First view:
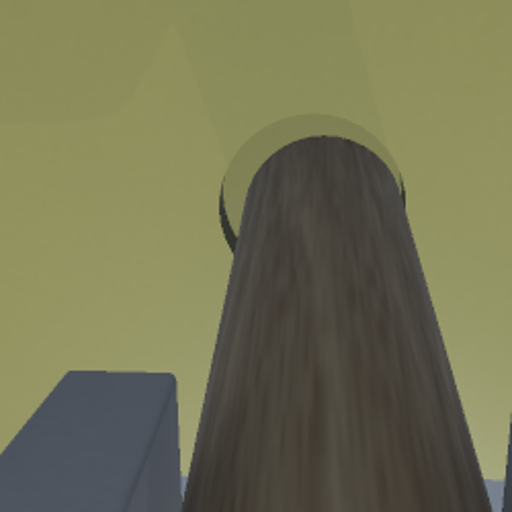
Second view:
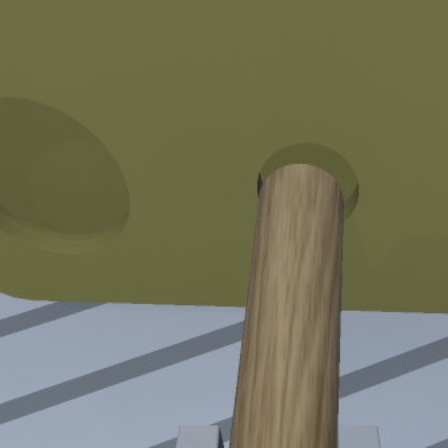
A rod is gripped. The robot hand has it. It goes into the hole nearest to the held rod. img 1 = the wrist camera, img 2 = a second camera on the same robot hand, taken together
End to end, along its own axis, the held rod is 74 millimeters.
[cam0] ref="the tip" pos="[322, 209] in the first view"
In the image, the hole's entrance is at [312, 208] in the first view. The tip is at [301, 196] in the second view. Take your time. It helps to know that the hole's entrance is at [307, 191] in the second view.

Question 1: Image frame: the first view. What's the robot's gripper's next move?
It's lined up and straight, so slide it straight in.
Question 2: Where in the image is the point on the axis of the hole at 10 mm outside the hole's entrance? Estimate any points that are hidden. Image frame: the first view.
[312, 236]
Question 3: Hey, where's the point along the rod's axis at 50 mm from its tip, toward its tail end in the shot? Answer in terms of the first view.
[331, 438]
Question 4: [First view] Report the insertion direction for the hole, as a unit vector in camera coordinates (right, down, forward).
[0.04, -0.42, 0.91]
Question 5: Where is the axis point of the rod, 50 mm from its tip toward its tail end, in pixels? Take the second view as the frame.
[286, 401]
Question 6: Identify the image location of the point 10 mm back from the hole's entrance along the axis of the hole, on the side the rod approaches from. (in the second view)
[305, 226]
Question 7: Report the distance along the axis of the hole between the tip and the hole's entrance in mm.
1.1 mm
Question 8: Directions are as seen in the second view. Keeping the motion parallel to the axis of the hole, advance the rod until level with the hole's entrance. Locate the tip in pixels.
[302, 192]
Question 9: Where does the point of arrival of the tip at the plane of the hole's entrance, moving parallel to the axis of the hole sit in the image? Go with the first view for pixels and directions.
[322, 206]
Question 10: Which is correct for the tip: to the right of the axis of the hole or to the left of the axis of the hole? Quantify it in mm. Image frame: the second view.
Left, 1.1 mm
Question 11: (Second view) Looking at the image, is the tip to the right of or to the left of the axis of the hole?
Left
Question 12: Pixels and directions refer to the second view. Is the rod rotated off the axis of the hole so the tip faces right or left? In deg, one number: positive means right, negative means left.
0
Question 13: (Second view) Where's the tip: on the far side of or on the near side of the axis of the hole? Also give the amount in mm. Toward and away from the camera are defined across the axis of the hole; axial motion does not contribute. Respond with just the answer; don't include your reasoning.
Far side, 0.3 mm
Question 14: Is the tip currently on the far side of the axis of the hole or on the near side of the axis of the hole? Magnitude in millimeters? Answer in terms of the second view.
Far side, 0.3 mm
